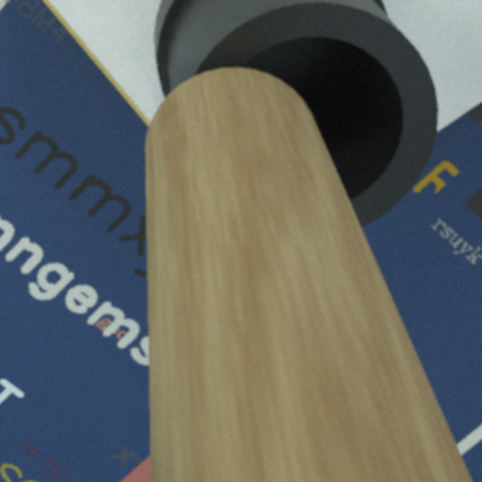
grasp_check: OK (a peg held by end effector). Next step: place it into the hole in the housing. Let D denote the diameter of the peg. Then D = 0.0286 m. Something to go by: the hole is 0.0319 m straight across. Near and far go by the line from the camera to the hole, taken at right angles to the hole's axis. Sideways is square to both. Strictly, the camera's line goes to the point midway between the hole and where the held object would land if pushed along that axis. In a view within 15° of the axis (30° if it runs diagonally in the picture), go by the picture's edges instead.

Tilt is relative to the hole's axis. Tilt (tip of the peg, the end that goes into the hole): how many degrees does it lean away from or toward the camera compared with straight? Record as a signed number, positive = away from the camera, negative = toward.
2°

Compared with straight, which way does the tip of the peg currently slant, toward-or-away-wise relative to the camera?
Away from the camera

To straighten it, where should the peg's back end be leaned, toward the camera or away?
It should be leaned away from the camera.

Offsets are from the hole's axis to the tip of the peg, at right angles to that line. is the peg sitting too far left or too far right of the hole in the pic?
too far left

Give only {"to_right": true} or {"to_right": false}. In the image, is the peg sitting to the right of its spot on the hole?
{"to_right": false}

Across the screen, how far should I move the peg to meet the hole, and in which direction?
13 mm to the right
